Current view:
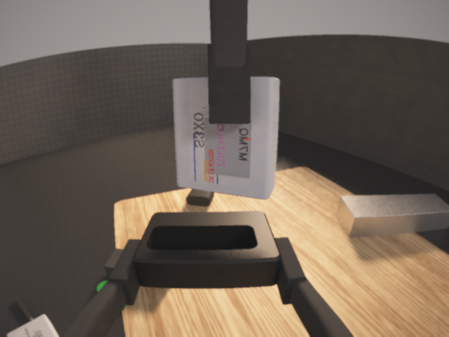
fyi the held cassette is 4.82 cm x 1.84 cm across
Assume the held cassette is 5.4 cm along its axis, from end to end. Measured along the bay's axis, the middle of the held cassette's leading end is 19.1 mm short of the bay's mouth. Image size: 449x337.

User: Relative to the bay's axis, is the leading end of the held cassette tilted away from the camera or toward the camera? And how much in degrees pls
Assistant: 1.0° away

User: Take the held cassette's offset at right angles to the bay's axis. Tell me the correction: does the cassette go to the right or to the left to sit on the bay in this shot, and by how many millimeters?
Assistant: To the left, 12.1 millimeters

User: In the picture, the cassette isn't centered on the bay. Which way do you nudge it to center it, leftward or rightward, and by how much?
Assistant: Leftward, 12.1 mm

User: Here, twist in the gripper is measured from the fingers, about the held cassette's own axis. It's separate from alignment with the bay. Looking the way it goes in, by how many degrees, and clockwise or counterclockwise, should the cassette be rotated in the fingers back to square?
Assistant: It should be rotated 22.4° counterclockwise back to square.

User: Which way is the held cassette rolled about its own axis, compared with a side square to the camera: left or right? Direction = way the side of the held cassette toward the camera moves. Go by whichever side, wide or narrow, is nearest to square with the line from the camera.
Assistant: Left

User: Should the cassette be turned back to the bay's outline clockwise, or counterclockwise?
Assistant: counterclockwise

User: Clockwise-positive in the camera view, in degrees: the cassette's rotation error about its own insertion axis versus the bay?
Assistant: 22.4°

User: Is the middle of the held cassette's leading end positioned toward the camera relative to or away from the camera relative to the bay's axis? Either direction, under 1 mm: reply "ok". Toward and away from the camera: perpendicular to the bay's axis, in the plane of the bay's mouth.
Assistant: Away

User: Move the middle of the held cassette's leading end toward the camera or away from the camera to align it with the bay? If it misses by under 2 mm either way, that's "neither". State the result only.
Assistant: Toward
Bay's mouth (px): (202, 237)
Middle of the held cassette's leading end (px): (225, 187)
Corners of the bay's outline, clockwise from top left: (154, 225), (252, 224), (259, 248), (144, 249)
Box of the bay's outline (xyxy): [144, 224, 259, 249]
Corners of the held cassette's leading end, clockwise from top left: (177, 186), (192, 176), (273, 187), (267, 200)
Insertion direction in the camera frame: [0.02, 0.95, 0.31]
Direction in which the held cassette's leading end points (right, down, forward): [0.01, 0.95, 0.33]
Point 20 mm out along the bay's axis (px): (200, 199)
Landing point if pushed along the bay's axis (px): (225, 219)
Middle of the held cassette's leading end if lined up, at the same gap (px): (200, 201)
